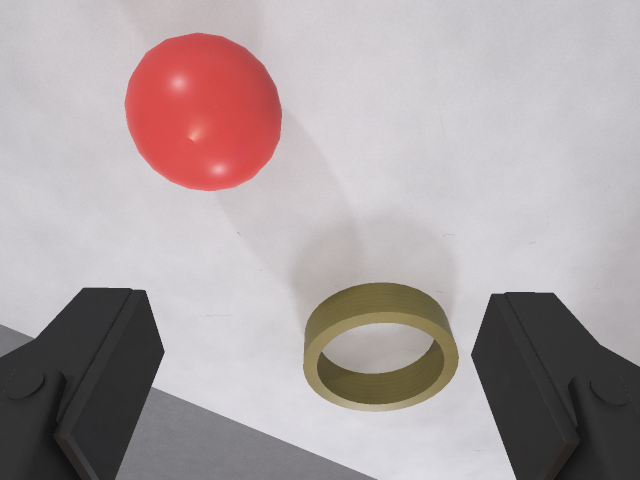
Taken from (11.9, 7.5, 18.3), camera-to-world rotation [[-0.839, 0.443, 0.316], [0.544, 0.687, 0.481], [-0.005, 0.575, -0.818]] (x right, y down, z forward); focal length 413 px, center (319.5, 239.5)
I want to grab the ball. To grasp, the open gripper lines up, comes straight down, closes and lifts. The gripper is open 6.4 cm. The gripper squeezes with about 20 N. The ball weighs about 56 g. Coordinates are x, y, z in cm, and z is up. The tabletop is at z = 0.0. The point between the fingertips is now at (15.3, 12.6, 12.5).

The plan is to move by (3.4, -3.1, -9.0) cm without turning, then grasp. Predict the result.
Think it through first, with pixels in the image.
Open fingertips: (109, 125) and (283, 127)
Their height above the table: 3.5 cm
Way in: clear.
The fingers overlap it by 2.1 cm from their tips.
Width at the pads: 5.4 cm
Once gripped, the pads press on it about 10° from head-on.
Weight: about 56 g
Center of mass: (207, 116), 0.2 cm horizontally from the middle of where it's gripped
The pads can hold that.
Answer: It's held firmly, and lifts cleanly.

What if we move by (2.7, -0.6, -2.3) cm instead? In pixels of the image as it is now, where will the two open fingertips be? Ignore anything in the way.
(94, 281) and (343, 283)

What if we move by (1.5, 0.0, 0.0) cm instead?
(106, 348) and (412, 351)

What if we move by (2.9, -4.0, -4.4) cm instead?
(19, 146) and (264, 149)

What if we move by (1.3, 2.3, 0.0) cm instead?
(188, 401) and (460, 404)

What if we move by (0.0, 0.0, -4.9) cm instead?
(211, 199) and (427, 201)

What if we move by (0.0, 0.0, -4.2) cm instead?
(205, 212) and (433, 214)

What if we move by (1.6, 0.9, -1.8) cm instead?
(160, 313) and (409, 316)
